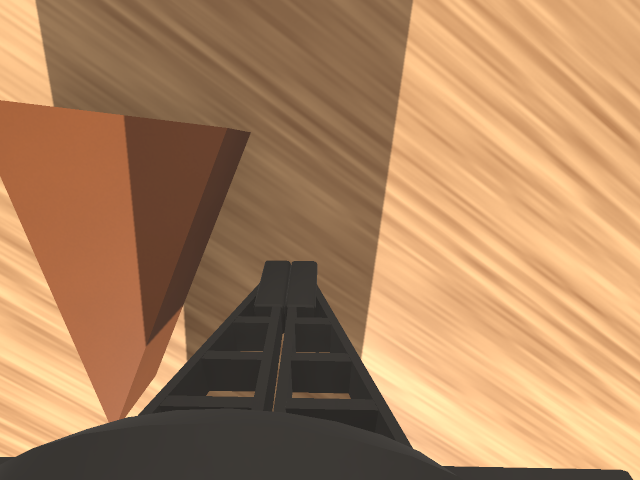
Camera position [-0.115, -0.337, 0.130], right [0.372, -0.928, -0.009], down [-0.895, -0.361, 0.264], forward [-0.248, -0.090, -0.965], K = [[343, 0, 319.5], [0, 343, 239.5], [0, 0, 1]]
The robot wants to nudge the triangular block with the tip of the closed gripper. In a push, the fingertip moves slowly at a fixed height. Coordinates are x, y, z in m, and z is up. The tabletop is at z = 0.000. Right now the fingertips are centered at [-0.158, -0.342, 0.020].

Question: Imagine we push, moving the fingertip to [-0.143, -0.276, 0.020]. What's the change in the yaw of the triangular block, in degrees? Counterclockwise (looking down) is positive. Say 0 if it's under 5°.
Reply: 39

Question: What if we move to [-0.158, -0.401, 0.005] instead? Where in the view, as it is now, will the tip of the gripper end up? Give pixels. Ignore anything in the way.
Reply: [431, 312]
